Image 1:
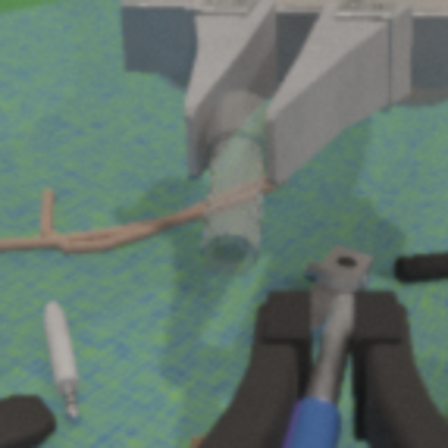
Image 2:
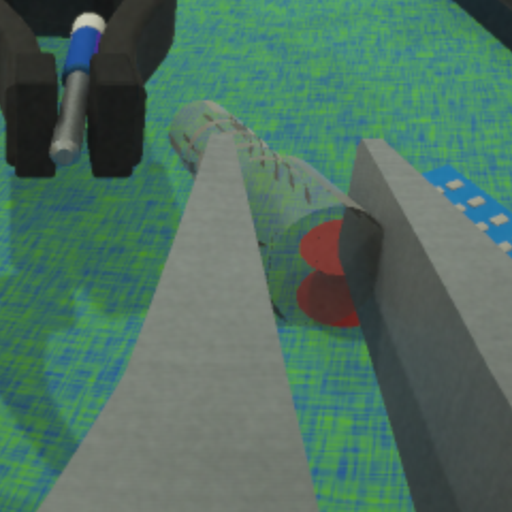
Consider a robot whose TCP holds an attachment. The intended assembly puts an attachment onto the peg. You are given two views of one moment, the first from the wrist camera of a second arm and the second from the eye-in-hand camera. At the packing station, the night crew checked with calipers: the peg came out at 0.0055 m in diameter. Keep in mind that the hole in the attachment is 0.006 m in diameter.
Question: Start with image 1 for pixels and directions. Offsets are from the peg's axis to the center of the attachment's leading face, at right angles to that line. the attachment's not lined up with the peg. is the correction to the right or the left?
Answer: to the right
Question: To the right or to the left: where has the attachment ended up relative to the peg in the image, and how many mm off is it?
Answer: To the left, 24.2 mm
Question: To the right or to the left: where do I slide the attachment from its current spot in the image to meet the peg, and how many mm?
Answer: To the right, 24.2 mm
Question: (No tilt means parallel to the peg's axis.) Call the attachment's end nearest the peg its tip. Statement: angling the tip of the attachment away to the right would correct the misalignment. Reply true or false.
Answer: false
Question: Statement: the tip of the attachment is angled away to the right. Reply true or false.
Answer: true
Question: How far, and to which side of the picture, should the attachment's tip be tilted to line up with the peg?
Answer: 14° to the left
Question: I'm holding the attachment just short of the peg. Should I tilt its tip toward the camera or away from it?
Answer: Toward the camera.
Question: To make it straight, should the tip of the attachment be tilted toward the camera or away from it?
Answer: The tip should be tilted 6° toward the camera.
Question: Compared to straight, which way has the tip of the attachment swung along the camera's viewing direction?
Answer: Away from the camera
